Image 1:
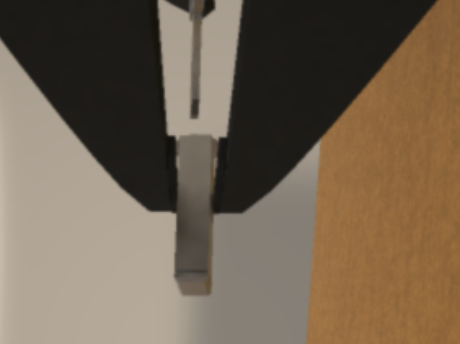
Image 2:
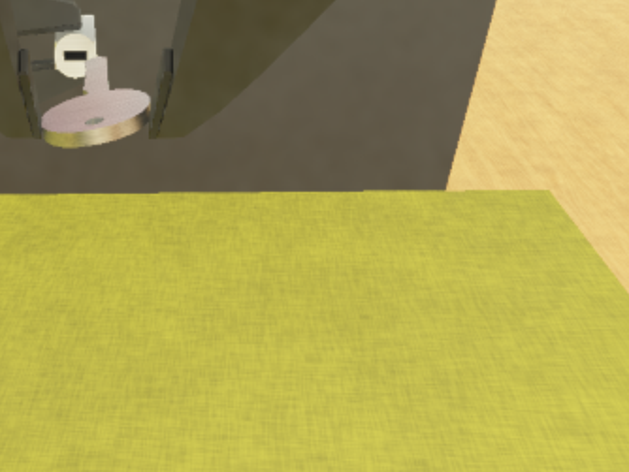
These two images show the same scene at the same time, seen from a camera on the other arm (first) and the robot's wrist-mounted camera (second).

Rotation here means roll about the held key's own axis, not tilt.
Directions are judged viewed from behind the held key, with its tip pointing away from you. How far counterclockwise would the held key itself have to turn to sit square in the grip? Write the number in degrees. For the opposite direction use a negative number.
-11
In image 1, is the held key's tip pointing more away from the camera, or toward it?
toward
